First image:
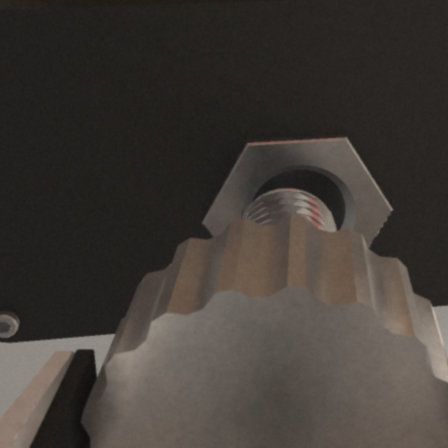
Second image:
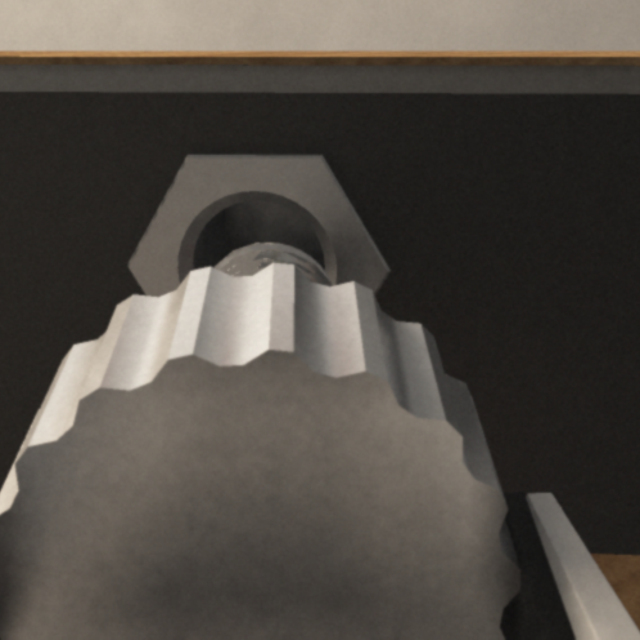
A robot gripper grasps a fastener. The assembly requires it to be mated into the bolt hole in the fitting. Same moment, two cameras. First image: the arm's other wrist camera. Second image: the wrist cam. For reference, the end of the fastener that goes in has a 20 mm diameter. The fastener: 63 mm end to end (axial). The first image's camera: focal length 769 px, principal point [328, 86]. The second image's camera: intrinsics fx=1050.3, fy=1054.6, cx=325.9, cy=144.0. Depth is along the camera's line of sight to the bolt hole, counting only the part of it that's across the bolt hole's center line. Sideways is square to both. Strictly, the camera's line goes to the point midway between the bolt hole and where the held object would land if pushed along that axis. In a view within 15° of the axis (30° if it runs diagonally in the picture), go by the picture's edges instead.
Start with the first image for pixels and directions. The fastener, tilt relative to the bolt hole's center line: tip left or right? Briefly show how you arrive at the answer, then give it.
Tip at [287, 231]
50 mm back along its center line: [278, 391]
If it were straight, that would be at [316, 411]
The difference has a component of 33.4 px left
At about 7.15 px/mm, that's 33.4 / 7.15 = 4.7 mm
Its back end leans asin(4.7 / 50) = 5° that way, so its tip points right
So: right
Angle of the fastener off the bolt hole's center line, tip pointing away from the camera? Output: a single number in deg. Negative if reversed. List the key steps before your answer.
Tip at [287, 231]
50 mm back along its center line: [278, 391]
If it were straight, that would be at [316, 411]
The difference has a component of 25.6 px closer to the camera
At about 5.65 px/mm, that's 25.6 / 5.65 = 4.5 mm
Its back end leans asin(4.5 / 50) = 5° that way, so its tip points farther from the camera
So: 5
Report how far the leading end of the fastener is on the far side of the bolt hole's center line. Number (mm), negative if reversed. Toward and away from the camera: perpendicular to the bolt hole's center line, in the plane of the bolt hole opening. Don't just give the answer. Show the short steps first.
The first image: tip at [287, 231], bolt hole at [299, 217]
The second image: tip at [269, 303], bolt hole at [256, 269]
Let g be the gap along the axis, d the offset away from the first image's camera, and s the offset to the right in the first image
s ≈ -2.8 mm
In the first image it looks 2.2 mm out along the axis: 0.5 g + 0.87 d + 0.01 s = 2.2
In the second image it looks 3.6 mm out along the axis: 0.34 g - 0.79 d + 0.51 s = 3.6
Solving: g = 8.9 mm, d = -2.5 mm
So: -2.5
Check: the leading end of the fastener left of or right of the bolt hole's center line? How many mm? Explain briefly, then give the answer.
Tip at [287, 231], bolt hole at [299, 217]
Gap along the axis ≈ 9.0 mm
Pushed straight in, it lands at [284, 209]
Its miss has a component of 13.3 px left
Scale that way ≈ 4.69 px/mm
Offset = 13.3 / 4.69 = 2.8 mm
So: 2.8 mm left
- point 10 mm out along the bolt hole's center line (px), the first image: [303, 241]
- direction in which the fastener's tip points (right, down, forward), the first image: [-0.03, -0.27, 0.96]
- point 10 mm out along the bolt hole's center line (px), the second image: [246, 290]
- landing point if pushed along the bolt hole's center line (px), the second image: [277, 283]
